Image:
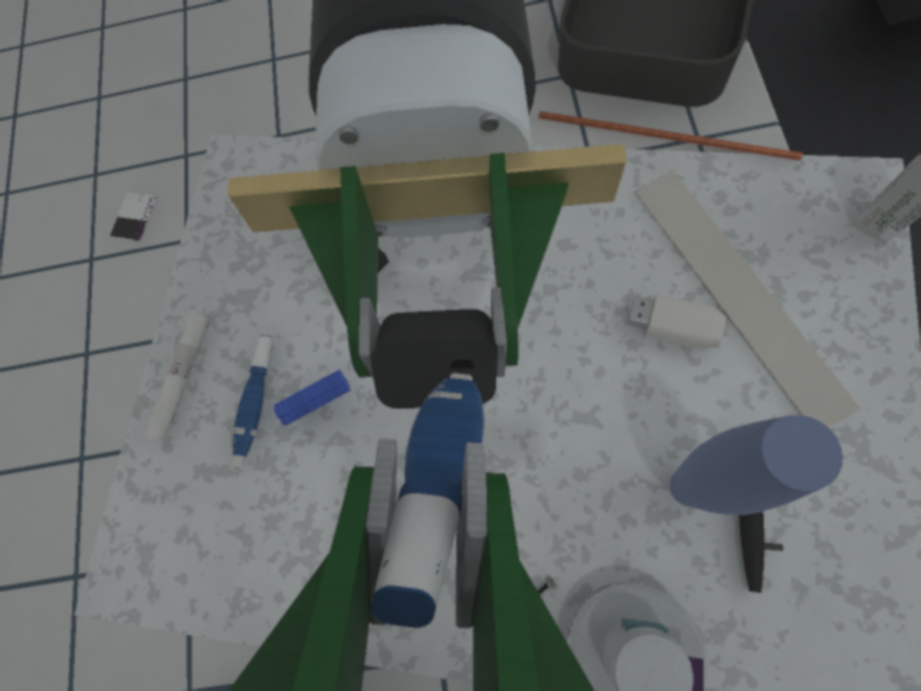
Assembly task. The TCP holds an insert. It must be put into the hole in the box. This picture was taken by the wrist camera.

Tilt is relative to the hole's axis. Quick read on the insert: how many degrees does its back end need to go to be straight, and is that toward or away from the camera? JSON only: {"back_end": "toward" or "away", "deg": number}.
{"back_end": "away", "deg": 10}
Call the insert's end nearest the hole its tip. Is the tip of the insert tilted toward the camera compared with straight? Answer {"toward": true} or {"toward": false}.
{"toward": false}
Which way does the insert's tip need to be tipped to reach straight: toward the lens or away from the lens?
Toward the lens, by 10°.
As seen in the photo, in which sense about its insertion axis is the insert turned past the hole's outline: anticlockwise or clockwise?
clockwise
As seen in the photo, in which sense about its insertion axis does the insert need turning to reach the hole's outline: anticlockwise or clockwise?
anticlockwise
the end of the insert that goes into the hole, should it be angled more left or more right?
left
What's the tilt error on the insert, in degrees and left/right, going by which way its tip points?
5° right
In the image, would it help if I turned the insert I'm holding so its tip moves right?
No
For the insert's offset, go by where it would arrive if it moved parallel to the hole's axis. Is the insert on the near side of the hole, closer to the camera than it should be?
Yes
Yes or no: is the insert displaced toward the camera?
Yes
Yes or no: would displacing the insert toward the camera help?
No
